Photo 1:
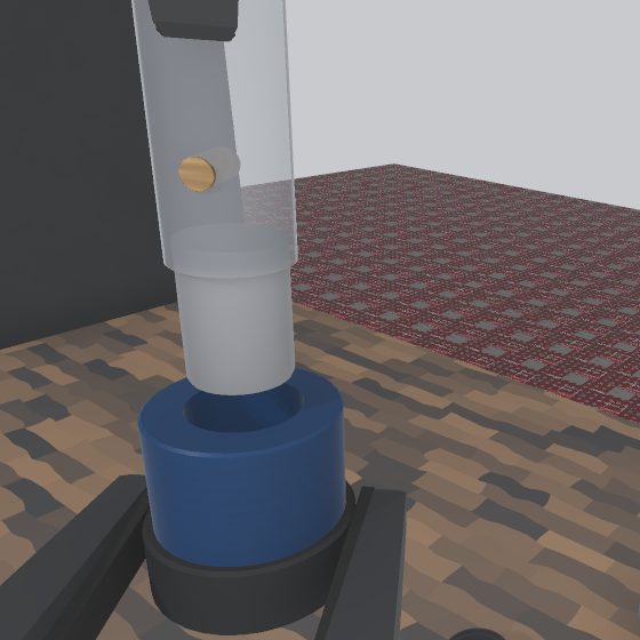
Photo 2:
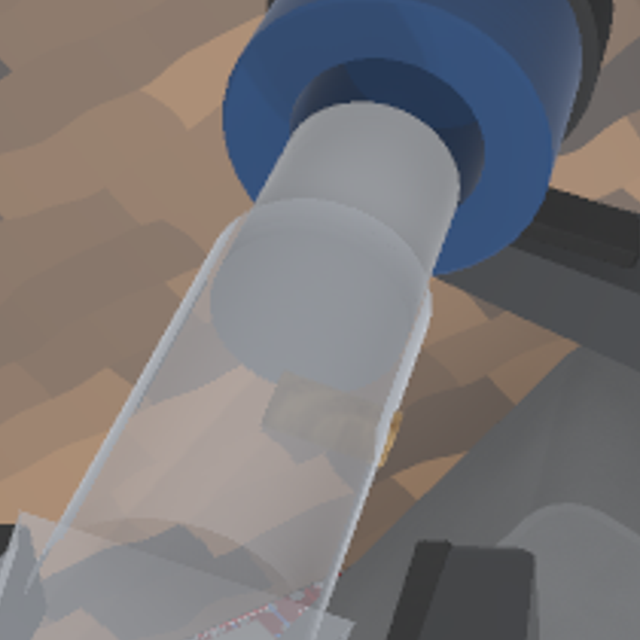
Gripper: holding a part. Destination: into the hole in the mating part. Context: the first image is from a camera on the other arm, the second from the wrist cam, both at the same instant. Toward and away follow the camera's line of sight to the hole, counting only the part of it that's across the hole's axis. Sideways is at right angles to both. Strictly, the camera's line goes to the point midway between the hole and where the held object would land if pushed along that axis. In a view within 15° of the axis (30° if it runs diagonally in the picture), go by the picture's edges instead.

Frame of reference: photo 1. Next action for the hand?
It's lined up and straight, so push it straight in.
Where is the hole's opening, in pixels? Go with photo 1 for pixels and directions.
(245, 404)
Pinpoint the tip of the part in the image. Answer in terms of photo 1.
(242, 373)
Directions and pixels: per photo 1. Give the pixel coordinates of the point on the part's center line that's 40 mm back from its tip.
(217, 78)
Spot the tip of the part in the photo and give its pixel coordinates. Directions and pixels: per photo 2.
(373, 174)
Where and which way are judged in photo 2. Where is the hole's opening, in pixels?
(387, 144)
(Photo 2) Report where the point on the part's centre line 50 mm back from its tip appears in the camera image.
(178, 602)
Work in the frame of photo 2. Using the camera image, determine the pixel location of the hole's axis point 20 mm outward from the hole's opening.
(327, 276)
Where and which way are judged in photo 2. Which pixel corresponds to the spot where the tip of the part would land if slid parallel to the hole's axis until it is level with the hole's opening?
(387, 144)
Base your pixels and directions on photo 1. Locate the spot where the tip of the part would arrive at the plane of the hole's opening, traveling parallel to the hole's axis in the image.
(245, 404)
